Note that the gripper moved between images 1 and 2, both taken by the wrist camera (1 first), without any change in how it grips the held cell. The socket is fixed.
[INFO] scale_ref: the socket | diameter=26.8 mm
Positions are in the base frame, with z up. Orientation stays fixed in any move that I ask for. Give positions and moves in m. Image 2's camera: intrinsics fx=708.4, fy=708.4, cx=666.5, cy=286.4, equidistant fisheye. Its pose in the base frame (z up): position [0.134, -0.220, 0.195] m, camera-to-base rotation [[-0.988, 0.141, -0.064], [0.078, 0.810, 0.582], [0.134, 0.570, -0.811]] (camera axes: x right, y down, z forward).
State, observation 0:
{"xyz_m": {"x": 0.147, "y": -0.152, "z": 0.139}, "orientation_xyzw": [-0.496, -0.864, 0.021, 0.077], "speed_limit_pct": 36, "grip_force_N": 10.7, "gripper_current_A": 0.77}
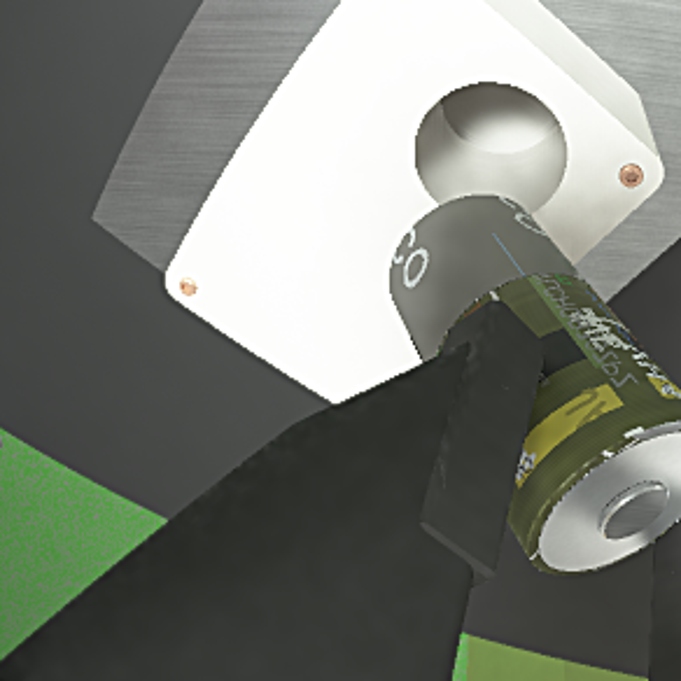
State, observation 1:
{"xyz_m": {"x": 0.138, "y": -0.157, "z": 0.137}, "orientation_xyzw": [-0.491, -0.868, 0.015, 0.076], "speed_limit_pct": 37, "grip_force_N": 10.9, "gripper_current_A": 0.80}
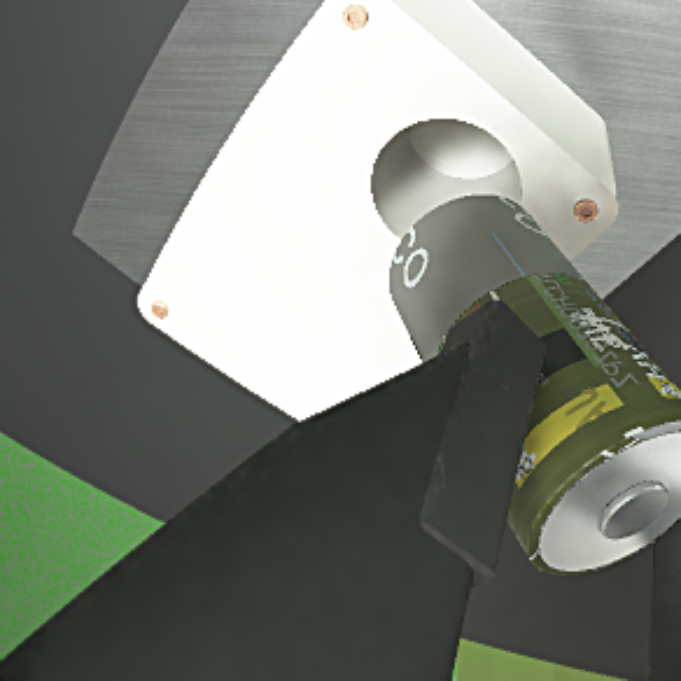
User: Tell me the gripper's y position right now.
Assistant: -0.157

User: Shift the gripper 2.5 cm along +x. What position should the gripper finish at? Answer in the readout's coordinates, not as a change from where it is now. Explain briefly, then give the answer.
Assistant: Now at {"x": 0.138, "y": -0.157, "z": 0.137}
Move by {"x": 0.025, "y": 0.000, "z": 0.000}
x: 0.138 + 0.025 = 0.163
y: -0.157 + 0.000 = -0.157
z: 0.137 + 0.000 = 0.137
Answer: {"x": 0.163, "y": -0.157, "z": 0.137}

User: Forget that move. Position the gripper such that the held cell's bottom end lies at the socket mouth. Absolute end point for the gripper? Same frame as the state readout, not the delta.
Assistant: {"x": 0.142, "y": -0.163, "z": 0.122}

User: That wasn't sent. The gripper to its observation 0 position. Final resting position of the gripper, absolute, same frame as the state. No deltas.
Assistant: {"x": 0.147, "y": -0.152, "z": 0.139}
